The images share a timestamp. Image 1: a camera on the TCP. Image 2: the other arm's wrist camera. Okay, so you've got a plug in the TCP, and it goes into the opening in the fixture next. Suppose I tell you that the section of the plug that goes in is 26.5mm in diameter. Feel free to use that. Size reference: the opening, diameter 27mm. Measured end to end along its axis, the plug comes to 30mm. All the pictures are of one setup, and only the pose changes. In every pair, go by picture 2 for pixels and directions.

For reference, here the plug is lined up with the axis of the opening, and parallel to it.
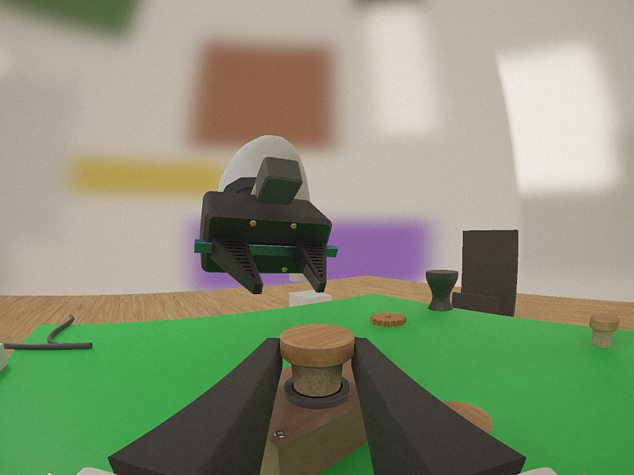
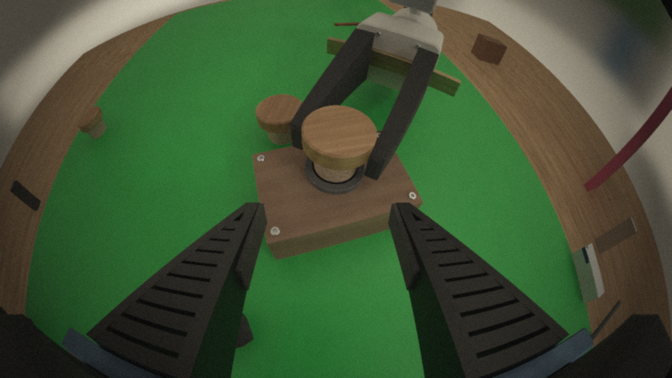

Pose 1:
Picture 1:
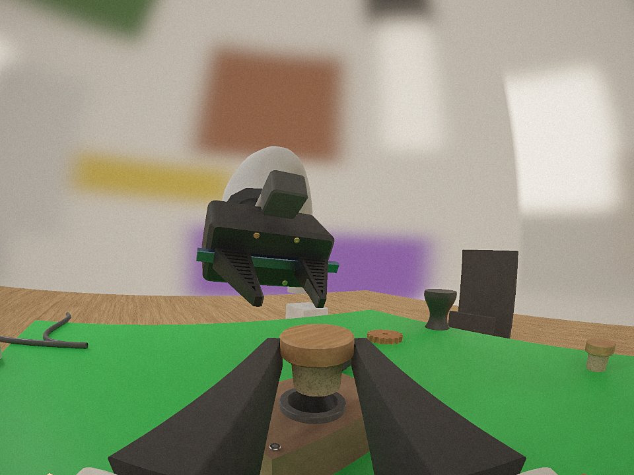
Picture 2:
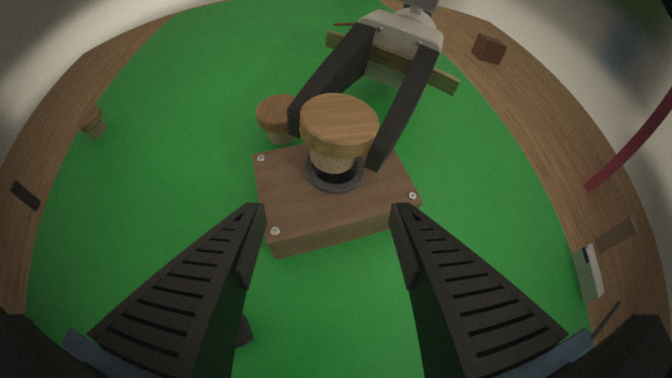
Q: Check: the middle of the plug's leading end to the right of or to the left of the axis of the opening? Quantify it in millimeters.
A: left, 2.2 mm

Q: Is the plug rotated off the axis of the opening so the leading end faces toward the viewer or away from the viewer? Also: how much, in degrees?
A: toward, 1°

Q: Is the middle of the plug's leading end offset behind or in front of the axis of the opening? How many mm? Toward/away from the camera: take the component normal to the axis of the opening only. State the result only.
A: in front, 0.8 mm
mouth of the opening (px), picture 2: [335, 164]
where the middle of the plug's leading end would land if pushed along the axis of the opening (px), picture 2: [331, 165]

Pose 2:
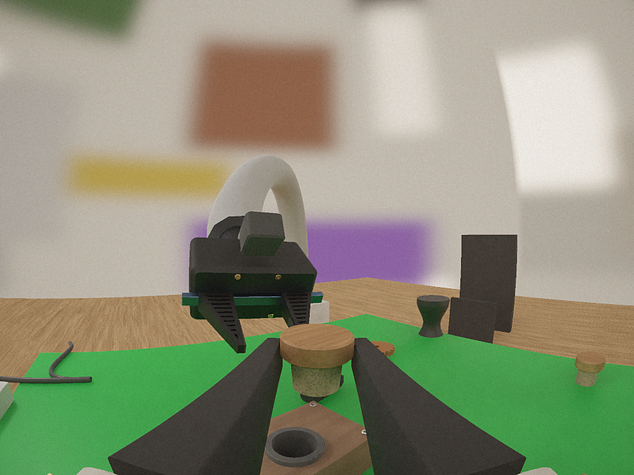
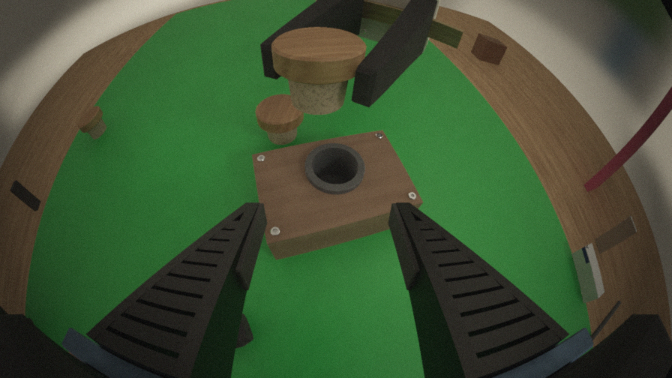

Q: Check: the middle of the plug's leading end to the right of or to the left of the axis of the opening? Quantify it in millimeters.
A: left, 11.3 mm

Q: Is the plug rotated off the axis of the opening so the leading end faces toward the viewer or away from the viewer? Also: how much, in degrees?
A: toward, 1°

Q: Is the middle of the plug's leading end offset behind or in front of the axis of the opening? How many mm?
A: behind, 5.5 mm
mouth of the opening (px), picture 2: [335, 164]
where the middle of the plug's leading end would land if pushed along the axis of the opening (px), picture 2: [316, 156]
